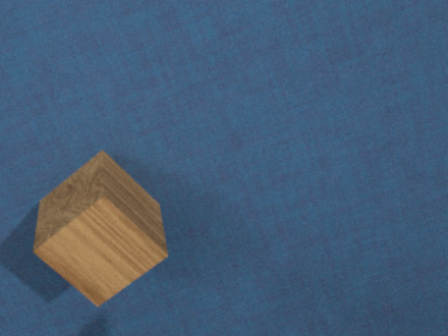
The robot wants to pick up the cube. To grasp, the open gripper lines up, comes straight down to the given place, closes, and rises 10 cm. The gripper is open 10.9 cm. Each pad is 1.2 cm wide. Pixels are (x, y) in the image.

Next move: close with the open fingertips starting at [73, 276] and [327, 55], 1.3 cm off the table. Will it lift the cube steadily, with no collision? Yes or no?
Yes
